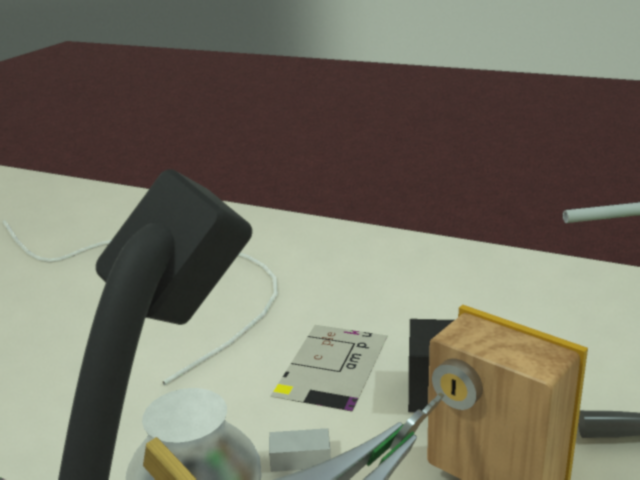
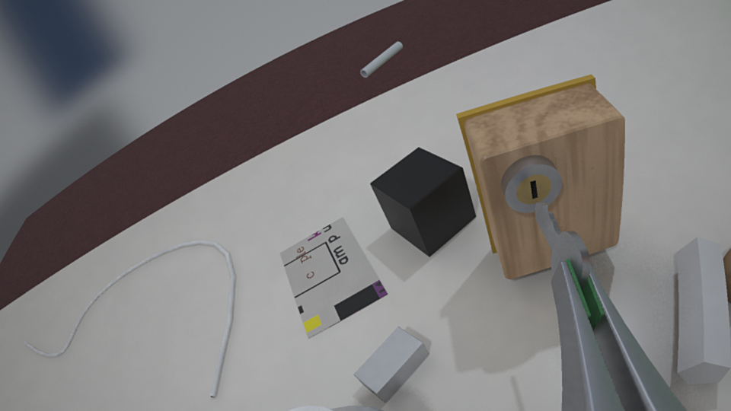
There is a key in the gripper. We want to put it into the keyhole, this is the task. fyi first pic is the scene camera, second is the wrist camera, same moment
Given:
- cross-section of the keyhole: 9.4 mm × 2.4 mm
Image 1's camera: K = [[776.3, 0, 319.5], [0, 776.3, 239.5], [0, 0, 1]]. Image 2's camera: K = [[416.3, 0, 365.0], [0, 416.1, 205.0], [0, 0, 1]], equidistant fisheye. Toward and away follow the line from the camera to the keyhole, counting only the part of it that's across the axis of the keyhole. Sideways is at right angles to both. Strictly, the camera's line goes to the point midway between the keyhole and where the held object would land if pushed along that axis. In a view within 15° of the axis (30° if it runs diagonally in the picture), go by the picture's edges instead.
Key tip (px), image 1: [441, 395]
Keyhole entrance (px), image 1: [453, 387]
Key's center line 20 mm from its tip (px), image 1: [420, 418]
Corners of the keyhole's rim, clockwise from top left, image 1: [451, 378], [456, 380], [455, 396], [451, 394]
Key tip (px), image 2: [538, 204]
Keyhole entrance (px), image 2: [534, 189]
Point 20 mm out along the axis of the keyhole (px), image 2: [550, 224]
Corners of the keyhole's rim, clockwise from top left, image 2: [530, 181], [535, 179], [537, 197], [532, 199]
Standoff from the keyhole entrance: 9 mm
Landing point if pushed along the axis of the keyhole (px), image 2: [531, 190]
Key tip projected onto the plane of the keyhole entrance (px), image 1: [451, 386]
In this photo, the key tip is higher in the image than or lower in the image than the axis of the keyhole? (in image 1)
Higher
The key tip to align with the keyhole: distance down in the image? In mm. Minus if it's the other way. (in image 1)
1
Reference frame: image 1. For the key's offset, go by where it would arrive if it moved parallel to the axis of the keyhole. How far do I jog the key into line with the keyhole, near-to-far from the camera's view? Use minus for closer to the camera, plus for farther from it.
-1 mm
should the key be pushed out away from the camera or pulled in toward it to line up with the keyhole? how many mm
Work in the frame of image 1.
pulled in toward the camera, 1 mm
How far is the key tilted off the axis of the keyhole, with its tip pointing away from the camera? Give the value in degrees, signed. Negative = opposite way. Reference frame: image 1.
1.4
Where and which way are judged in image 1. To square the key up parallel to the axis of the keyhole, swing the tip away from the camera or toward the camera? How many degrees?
1.4 degrees toward
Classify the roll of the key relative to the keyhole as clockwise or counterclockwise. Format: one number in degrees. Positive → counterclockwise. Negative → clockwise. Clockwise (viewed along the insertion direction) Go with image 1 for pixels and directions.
-21.0
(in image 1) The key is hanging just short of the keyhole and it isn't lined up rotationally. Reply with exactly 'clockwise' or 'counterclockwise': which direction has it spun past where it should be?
clockwise
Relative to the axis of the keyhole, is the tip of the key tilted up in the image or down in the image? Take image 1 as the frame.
Up
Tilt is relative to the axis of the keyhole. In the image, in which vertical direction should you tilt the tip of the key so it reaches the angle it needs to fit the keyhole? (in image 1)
Down
